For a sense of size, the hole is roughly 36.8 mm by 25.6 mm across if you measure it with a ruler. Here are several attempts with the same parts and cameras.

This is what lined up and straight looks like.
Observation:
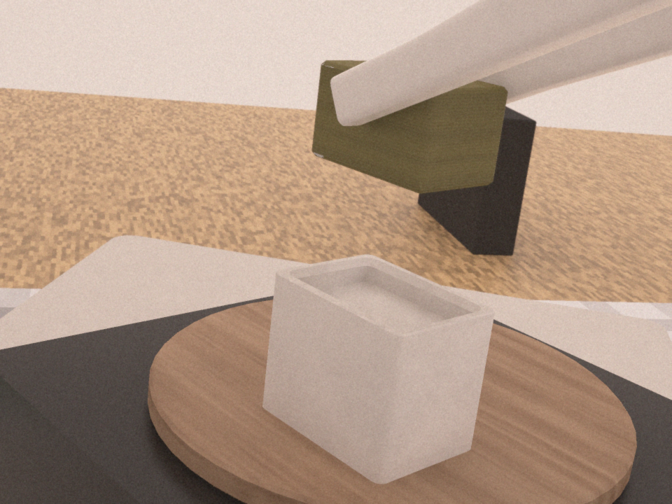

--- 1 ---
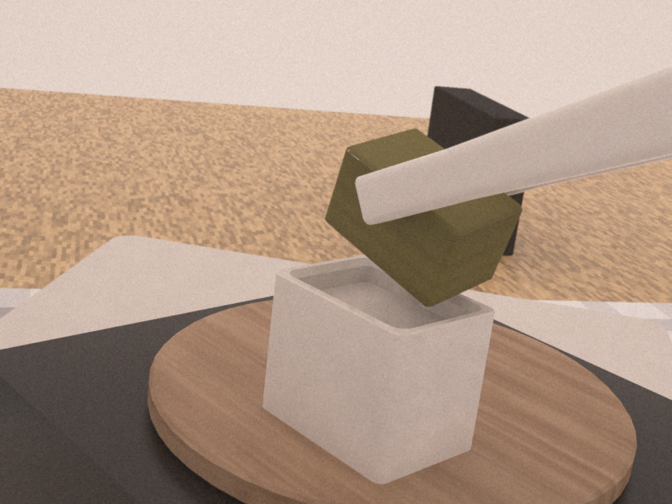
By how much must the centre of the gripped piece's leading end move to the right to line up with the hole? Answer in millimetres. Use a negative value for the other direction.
-4
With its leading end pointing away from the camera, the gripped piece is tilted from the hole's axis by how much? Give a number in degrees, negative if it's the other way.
17
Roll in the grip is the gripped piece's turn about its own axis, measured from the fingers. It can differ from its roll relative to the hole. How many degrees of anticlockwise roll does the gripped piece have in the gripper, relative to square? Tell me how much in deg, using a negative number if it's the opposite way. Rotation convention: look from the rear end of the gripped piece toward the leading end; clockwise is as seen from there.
1
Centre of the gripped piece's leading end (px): [407, 250]
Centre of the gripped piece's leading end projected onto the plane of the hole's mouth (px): [402, 284]

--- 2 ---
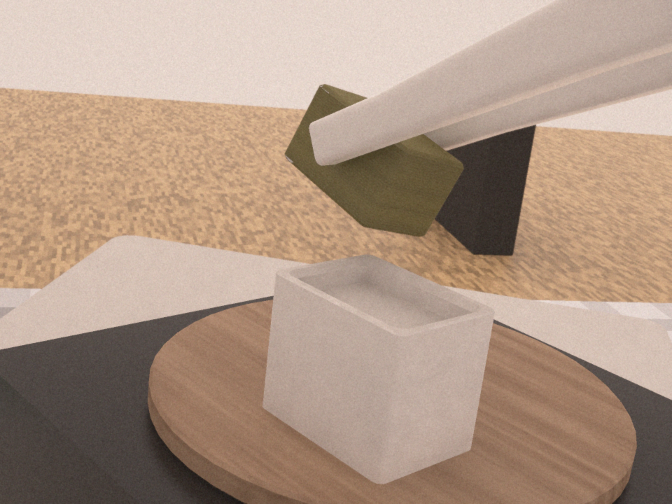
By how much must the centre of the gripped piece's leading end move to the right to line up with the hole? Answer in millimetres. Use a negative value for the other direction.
11
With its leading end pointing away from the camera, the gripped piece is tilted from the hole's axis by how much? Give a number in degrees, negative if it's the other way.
1
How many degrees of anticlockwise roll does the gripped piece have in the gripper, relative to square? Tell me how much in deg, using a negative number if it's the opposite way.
-2
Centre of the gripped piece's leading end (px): [352, 197]
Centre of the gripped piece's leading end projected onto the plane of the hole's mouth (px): [345, 250]

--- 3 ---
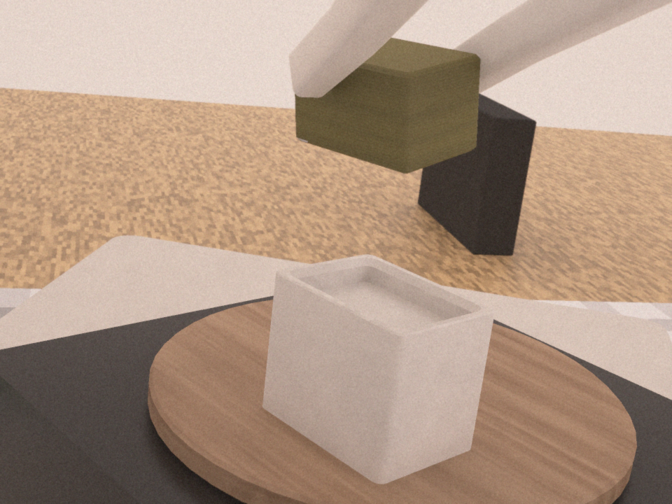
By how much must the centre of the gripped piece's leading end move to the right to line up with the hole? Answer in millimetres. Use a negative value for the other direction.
4
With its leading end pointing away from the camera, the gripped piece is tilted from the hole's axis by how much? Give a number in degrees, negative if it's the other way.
7
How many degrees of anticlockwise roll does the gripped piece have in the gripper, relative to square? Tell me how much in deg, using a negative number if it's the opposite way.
19
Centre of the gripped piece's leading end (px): [384, 145]
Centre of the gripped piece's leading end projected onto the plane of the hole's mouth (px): [366, 279]

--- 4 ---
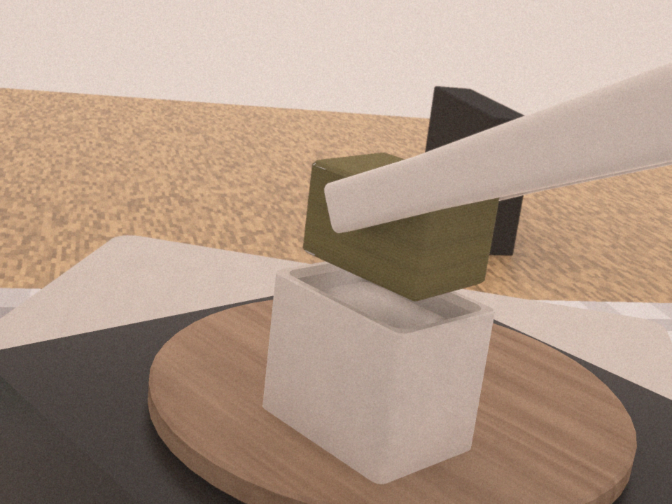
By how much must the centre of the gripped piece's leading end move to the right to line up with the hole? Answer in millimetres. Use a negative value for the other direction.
-1
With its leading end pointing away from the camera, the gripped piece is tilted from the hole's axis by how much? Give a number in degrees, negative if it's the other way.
1
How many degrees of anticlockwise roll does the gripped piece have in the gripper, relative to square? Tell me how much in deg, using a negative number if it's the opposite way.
0
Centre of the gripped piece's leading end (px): [391, 267]
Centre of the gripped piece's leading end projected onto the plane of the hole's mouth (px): [387, 300]

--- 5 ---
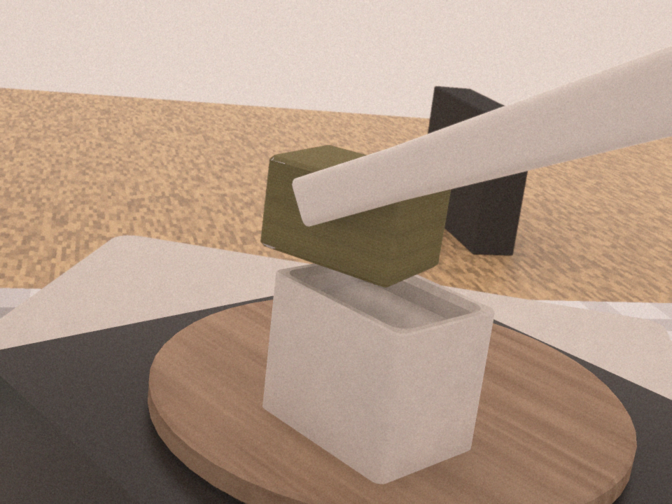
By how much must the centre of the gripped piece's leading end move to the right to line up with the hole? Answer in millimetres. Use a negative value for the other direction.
9
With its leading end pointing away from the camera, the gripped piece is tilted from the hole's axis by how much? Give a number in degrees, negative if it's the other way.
0
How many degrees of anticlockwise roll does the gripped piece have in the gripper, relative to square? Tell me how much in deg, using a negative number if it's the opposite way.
0
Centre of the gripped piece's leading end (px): [349, 256]
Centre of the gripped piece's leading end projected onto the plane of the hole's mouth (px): [345, 283]

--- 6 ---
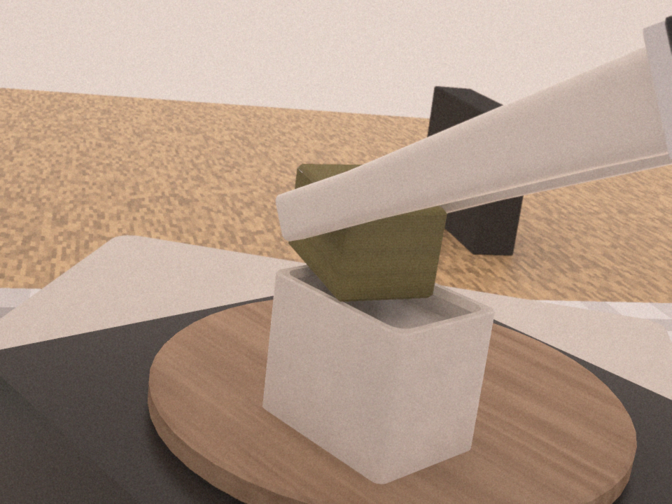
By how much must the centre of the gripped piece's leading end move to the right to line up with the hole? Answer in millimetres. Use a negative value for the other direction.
7
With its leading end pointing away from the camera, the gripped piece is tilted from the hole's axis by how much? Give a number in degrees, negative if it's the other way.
3
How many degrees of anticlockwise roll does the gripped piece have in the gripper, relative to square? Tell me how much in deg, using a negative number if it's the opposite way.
-20
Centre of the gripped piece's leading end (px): [357, 271]
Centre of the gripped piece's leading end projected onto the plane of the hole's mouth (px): [356, 275]

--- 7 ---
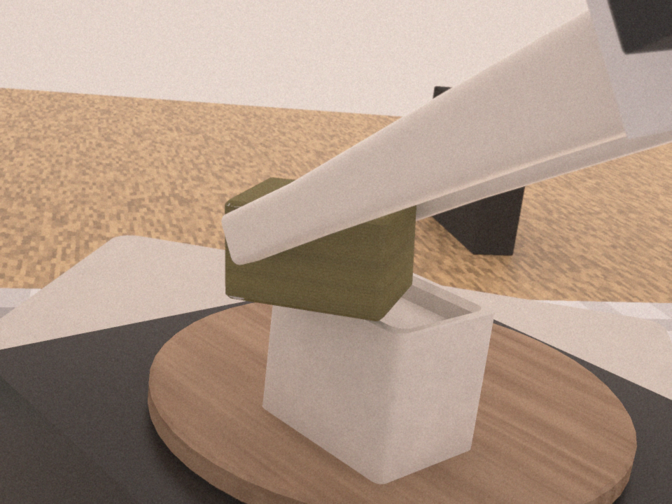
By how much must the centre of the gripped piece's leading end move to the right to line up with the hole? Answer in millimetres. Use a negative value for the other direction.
14
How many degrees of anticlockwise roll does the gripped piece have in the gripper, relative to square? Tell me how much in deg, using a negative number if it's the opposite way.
29
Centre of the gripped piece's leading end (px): [320, 292]
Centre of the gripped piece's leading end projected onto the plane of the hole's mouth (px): [319, 305]
